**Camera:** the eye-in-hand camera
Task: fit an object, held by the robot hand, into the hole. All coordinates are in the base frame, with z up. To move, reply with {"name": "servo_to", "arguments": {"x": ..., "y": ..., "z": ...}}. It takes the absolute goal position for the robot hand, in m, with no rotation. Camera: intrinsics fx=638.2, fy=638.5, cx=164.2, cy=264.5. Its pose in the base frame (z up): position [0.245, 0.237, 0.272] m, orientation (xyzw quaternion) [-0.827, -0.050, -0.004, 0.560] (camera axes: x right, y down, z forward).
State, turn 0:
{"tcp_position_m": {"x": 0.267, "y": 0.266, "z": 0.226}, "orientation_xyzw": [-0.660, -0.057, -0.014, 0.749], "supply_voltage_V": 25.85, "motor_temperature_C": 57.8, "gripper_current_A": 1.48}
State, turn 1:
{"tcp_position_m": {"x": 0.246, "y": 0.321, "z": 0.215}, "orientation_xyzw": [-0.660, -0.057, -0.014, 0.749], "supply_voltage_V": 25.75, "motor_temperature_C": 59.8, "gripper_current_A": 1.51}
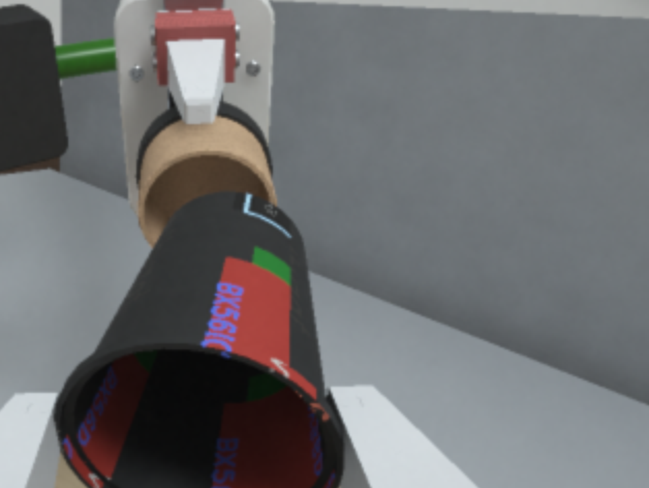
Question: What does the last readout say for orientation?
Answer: [-0.660, -0.057, -0.014, 0.749]
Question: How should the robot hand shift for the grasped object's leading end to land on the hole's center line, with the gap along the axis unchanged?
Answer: {"name": "servo_to", "arguments": {"x": 0.243, "y": 0.323, "z": 0.206}}
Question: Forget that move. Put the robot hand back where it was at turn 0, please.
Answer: {"name": "servo_to", "arguments": {"x": 0.267, "y": 0.266, "z": 0.226}}
